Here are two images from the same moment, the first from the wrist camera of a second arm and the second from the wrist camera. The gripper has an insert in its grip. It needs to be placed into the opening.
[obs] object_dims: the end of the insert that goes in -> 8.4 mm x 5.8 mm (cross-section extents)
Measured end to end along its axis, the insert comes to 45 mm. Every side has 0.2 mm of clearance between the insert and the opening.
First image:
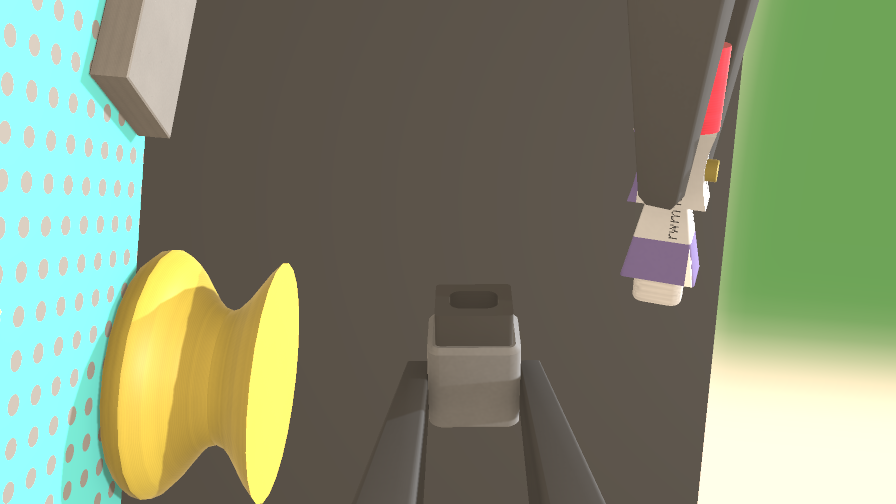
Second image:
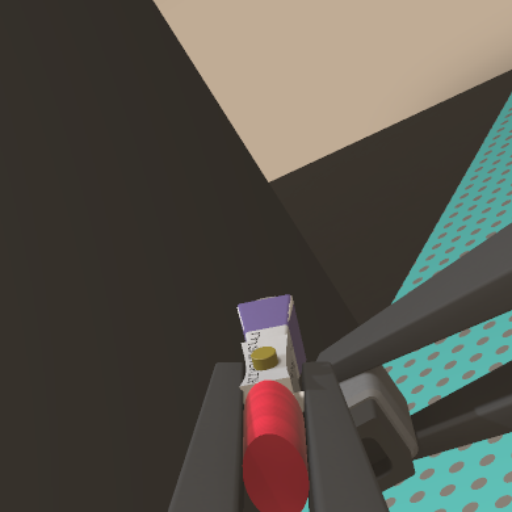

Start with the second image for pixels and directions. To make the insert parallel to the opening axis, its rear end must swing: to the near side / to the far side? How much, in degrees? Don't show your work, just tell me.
0 deg
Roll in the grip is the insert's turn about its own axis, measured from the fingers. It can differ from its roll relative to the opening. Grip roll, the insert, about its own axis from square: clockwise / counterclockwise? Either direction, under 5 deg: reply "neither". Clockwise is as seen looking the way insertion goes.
counterclockwise
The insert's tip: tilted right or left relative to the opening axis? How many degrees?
0 deg
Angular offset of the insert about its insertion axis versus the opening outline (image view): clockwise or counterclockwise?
clockwise
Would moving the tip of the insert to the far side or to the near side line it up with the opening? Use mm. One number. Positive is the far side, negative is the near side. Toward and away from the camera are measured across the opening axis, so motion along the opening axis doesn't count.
29.5
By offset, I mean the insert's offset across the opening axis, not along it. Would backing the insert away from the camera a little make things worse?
No
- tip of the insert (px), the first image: (656, 295)
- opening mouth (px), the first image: (473, 299)
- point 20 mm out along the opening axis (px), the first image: (473, 197)
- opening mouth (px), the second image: (369, 460)
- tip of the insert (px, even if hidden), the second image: (271, 319)
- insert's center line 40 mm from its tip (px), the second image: (275, 456)
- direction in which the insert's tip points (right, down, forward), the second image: [0.01, -0.36, 0.93]
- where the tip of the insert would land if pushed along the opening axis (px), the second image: (271, 316)
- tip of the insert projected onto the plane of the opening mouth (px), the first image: (656, 300)
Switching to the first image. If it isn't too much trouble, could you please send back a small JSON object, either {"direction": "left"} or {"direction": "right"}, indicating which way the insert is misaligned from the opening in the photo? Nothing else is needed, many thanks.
{"direction": "right"}
